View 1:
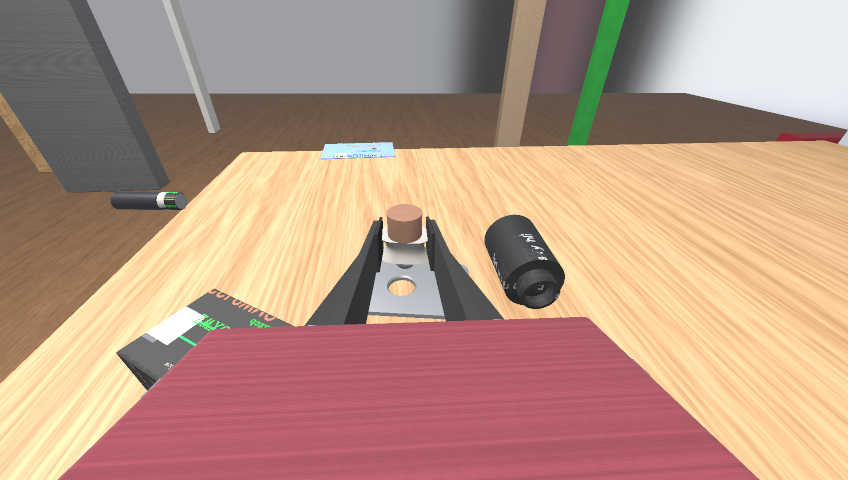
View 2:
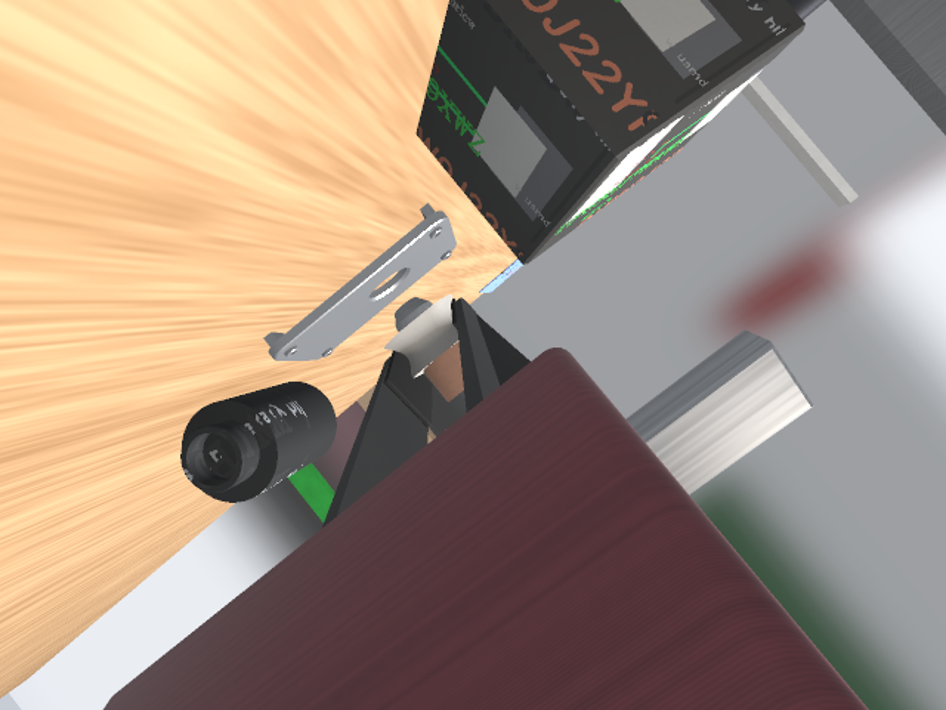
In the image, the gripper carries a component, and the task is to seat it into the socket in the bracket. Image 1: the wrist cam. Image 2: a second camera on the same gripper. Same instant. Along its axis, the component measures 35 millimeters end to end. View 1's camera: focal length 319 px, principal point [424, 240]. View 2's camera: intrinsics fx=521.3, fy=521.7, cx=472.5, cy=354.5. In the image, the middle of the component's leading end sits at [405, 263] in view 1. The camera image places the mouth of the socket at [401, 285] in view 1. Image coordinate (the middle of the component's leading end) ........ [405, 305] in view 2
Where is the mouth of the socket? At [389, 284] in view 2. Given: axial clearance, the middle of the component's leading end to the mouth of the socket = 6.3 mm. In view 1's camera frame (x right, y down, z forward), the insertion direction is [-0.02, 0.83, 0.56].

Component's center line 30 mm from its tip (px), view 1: [404, 219]
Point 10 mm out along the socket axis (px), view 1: [401, 271]
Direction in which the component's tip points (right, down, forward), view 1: [-0.02, 0.83, 0.56]
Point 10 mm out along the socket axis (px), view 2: [408, 309]
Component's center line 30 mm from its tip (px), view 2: [461, 374]
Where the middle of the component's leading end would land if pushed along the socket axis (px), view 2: [394, 291]
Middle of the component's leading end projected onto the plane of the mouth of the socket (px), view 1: [405, 272]
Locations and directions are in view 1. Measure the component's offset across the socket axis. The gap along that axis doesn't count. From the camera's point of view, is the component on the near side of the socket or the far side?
The far side.
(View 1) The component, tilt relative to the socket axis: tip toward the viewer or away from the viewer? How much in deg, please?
0°
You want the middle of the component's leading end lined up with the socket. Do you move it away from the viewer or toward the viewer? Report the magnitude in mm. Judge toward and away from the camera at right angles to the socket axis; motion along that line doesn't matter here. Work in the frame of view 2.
Toward, 11.6 mm
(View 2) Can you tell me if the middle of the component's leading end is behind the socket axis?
Yes
